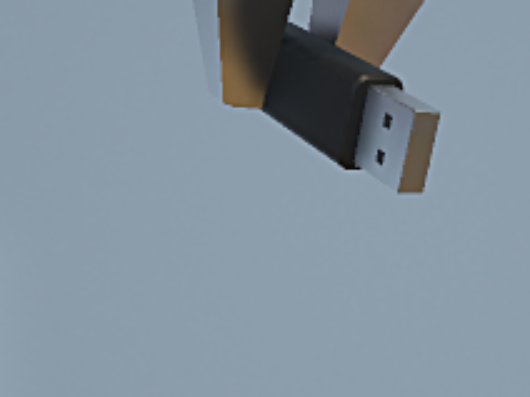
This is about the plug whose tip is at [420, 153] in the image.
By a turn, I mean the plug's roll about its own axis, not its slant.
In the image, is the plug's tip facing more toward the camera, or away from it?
toward
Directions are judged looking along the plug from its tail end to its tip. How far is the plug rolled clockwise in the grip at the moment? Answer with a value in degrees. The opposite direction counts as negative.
4
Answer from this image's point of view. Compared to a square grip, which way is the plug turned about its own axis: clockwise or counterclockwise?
counterclockwise
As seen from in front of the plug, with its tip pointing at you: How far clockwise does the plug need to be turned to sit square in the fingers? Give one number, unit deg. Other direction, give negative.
4
